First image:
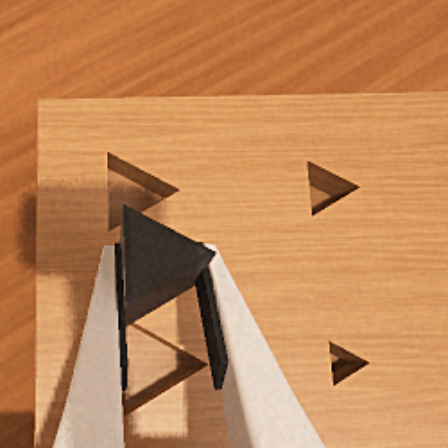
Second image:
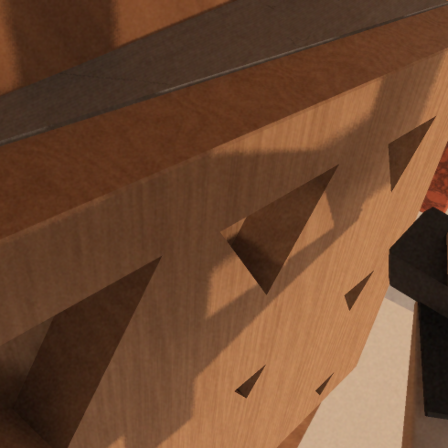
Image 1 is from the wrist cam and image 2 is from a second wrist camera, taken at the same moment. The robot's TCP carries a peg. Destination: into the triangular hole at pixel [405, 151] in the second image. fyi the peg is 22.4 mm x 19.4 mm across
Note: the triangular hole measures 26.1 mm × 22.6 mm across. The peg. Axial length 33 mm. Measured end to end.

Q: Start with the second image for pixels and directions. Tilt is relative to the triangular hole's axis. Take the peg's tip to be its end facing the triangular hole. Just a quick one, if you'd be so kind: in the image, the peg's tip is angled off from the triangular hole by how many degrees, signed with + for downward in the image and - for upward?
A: +3°
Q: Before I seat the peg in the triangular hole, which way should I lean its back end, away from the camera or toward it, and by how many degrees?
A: Toward the camera, by 4 degrees.
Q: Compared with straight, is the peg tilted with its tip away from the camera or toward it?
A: It's tilted with its tip toward the camera.
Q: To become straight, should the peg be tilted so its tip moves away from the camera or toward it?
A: It should be tilted so its tip moves away from the camera.
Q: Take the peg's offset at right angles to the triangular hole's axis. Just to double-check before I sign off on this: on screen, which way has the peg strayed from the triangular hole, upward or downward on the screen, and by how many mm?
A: Downward, 21.0 mm
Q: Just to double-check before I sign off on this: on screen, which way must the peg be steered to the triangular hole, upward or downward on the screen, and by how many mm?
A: Upward, 21.0 mm
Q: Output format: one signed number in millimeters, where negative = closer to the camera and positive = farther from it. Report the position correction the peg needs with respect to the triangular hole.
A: 26.2
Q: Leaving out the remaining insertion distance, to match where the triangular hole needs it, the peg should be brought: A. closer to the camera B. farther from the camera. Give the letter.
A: B
